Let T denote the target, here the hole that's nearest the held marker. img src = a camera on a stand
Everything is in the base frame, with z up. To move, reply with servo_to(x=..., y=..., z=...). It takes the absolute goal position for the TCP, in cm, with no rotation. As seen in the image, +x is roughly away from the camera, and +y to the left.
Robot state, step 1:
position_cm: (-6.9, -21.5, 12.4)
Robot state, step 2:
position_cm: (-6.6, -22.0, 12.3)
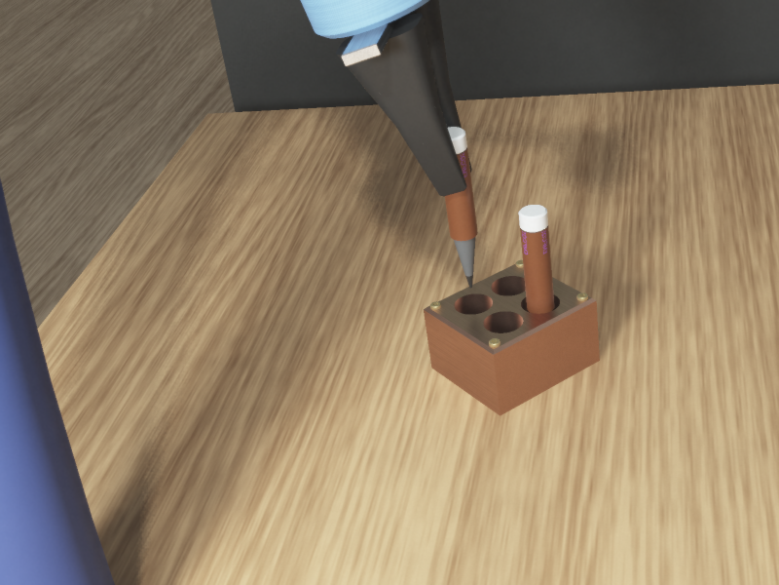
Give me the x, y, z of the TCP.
(-6.6, -22.0, 12.3)

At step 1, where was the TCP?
(-6.9, -21.5, 12.4)

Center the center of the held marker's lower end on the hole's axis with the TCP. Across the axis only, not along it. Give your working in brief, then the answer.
Now at (-6.6, -22.0, 12.3)
Move by (-0.1, 0.0, 0.0)
x: -6.6 - 0.1 = -6.7
y: -22.0 + 0.0 = -22.0
z: 12.3 + 0.0 = 12.3
So: servo_to(x=-6.7, y=-22.0, z=12.3)
